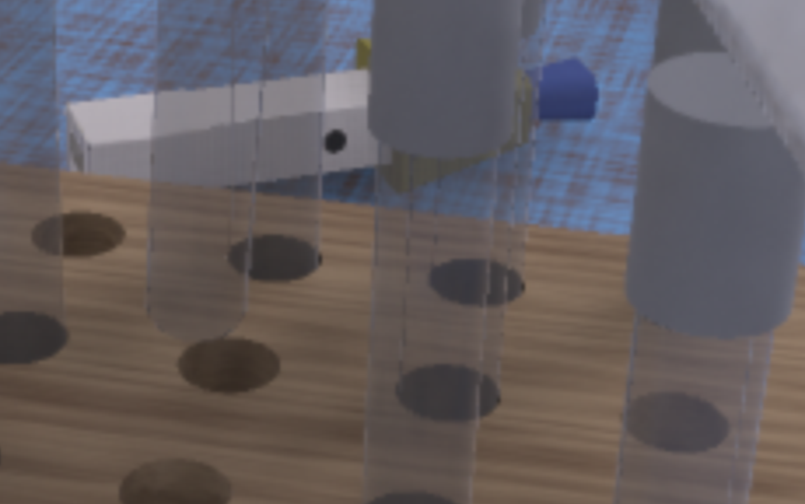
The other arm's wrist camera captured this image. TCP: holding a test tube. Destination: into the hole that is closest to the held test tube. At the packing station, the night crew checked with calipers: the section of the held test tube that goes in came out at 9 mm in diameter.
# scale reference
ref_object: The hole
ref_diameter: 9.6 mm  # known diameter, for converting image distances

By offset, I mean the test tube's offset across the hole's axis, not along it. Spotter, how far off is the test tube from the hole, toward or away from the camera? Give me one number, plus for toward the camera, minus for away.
+3.8 mm
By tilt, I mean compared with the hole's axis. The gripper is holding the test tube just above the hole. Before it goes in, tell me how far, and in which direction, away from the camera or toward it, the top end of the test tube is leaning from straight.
8 degrees, toward the camera
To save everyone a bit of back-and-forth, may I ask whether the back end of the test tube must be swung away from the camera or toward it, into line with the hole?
Away
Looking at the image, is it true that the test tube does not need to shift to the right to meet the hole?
No
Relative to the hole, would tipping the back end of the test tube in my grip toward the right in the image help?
No
